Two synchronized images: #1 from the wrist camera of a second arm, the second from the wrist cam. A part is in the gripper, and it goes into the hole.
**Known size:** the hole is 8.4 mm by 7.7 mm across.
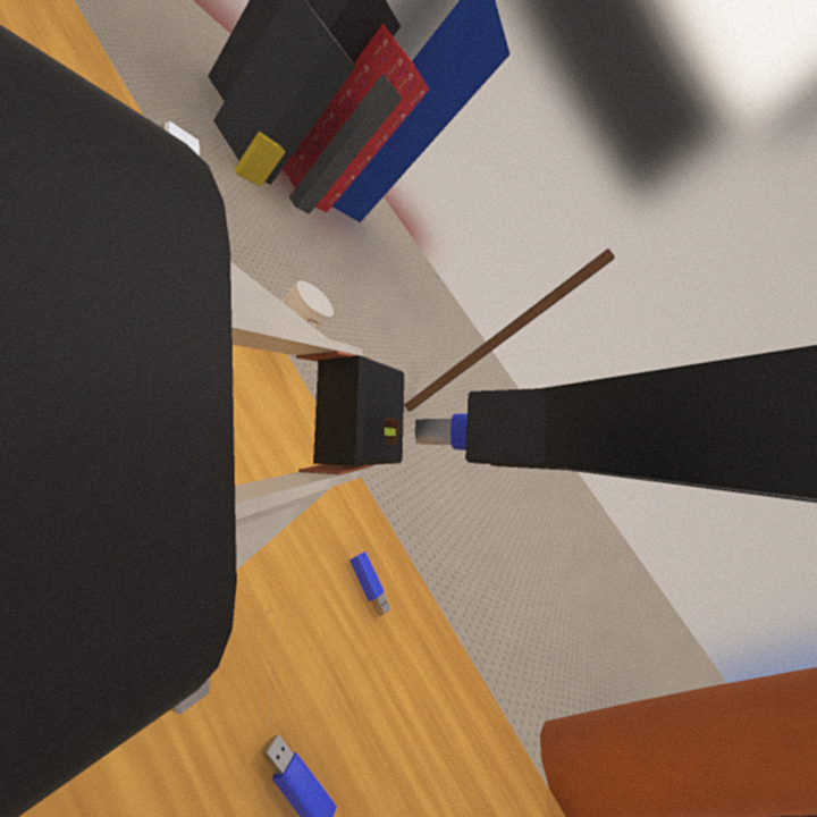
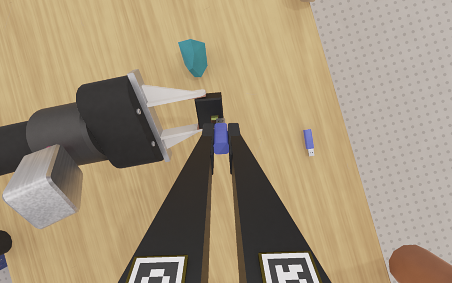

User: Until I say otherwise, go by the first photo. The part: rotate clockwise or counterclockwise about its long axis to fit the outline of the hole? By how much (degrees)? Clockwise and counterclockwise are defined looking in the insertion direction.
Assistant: 2° counterclockwise
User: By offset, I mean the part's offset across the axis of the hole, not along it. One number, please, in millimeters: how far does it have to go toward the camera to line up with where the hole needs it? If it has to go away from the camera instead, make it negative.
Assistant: +5.8 mm
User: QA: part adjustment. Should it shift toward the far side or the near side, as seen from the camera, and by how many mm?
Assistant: Near side, 5.8 mm
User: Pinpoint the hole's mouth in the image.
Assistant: (392, 431)
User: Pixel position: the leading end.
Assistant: (420, 432)
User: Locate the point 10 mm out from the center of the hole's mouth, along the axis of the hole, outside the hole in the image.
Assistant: (421, 432)
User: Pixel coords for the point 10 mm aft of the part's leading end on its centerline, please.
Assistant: (450, 432)
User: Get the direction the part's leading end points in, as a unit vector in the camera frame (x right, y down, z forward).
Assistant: [-0.88, 0.03, 0.48]
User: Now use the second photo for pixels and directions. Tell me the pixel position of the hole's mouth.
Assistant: (214, 119)
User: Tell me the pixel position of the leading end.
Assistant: (220, 121)
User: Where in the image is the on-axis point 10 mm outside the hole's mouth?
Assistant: (214, 124)
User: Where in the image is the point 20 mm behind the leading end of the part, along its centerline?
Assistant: (221, 132)
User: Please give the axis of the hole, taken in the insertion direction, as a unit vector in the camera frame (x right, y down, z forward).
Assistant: [-0.03, -0.53, 0.85]
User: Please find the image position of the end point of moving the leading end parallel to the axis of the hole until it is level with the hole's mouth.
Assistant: (220, 118)
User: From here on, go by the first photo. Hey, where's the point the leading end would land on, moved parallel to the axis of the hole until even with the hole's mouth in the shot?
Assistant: (401, 432)
